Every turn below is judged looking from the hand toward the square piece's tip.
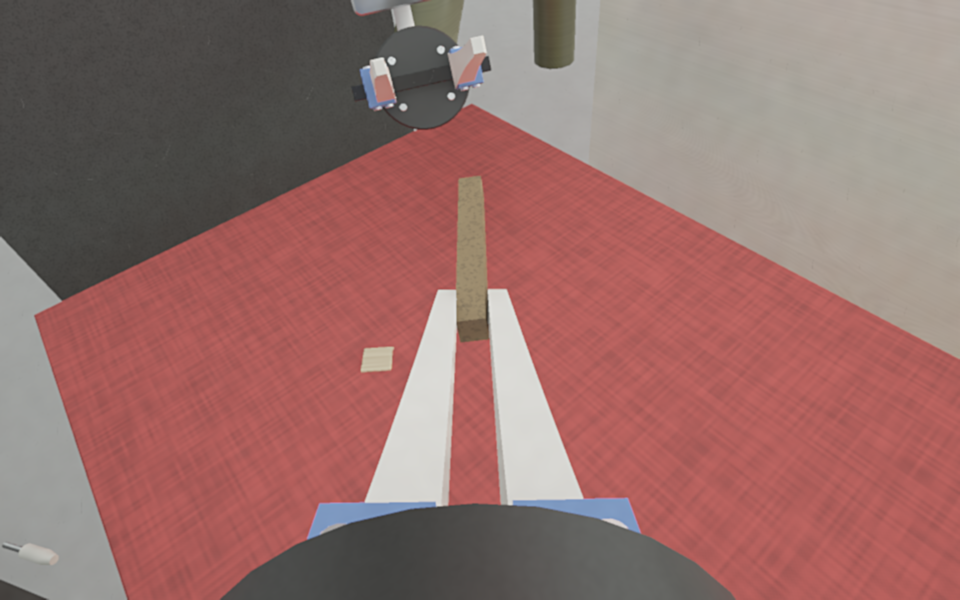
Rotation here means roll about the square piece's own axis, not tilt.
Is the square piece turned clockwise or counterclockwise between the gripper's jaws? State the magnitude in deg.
Counterclockwise, 8°
